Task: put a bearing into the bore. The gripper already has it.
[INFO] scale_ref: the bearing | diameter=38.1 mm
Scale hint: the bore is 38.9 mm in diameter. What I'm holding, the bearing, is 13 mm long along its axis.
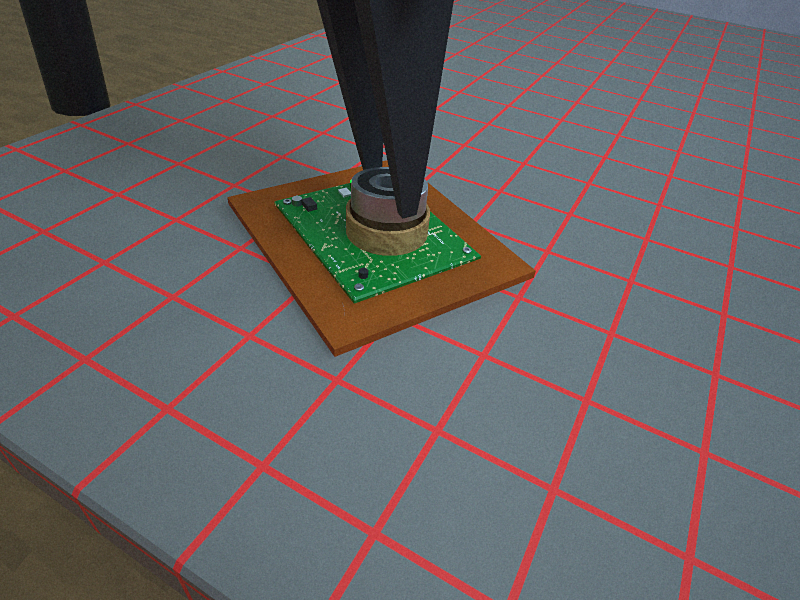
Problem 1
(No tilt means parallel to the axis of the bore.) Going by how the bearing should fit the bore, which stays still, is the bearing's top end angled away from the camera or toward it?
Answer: The top end is angled 6 degrees away from the camera.
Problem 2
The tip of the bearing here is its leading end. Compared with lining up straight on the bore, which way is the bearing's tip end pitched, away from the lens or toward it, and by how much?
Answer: Toward the lens, 6°
